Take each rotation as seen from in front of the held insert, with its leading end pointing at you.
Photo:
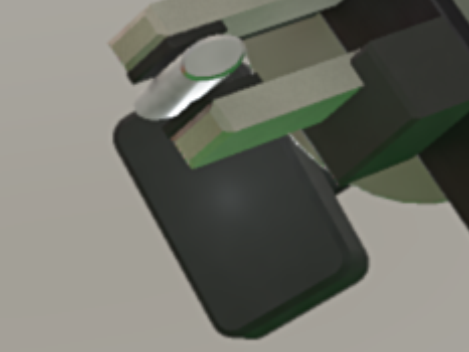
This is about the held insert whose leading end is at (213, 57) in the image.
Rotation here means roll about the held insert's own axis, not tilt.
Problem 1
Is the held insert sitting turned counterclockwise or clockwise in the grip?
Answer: clockwise
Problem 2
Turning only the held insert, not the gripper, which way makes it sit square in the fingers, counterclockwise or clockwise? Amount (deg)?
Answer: counterclockwise, 10.1°
